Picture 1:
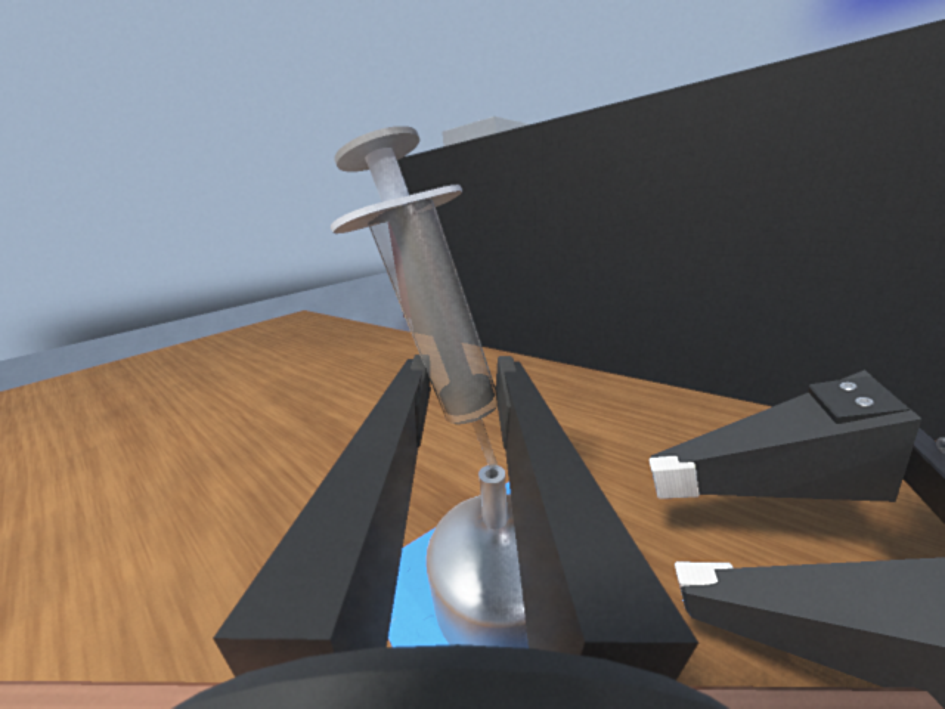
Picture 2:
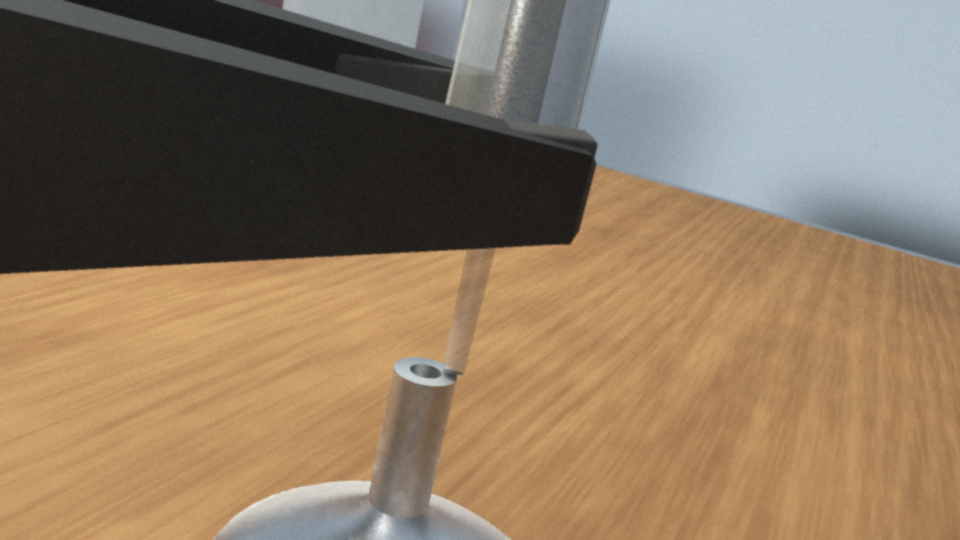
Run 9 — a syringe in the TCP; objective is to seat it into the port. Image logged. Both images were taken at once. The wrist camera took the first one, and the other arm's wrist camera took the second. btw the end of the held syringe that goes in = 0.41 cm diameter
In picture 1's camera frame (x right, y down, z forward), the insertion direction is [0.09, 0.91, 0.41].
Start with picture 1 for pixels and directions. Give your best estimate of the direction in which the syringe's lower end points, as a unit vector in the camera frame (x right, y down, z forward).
[0.32, 0.90, 0.31]

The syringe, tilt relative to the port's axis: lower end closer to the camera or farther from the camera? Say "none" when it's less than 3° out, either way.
closer

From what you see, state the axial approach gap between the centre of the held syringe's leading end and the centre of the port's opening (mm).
0.6 mm

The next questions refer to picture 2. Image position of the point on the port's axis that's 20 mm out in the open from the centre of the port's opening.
(453, 241)

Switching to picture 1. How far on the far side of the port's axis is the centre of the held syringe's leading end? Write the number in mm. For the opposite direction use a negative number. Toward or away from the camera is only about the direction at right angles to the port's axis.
+3.9

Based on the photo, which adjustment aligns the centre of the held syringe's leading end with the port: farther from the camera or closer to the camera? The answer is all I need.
closer

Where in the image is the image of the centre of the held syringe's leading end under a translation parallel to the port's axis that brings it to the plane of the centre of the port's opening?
(493, 466)

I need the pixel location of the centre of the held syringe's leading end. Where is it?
(493, 464)

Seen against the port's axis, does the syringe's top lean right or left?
left

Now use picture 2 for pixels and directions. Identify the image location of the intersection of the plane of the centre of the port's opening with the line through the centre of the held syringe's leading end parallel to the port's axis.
(452, 375)

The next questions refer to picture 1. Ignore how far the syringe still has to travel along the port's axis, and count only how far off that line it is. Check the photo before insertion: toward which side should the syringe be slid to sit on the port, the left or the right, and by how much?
The left, 0.6 mm

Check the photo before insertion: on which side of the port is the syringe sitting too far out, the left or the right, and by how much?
The right, 0.6 mm

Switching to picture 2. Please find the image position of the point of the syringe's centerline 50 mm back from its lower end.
(531, 32)

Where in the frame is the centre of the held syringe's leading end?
(453, 372)

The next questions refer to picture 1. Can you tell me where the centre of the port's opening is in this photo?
(491, 473)

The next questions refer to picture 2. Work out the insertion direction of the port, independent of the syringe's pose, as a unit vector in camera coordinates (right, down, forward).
[-0.21, 0.93, 0.29]

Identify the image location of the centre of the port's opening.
(425, 371)

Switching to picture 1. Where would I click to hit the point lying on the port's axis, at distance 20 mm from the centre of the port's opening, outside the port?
(488, 425)

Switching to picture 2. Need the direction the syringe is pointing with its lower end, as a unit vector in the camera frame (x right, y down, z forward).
[-0.22, 0.97, 0.04]
